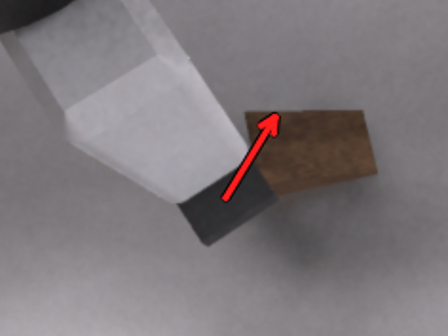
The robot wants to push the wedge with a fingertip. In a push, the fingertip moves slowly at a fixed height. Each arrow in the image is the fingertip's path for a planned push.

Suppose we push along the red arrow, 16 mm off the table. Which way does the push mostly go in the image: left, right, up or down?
up

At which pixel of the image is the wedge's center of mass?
(300, 151)

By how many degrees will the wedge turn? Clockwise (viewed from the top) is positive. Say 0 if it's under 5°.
22
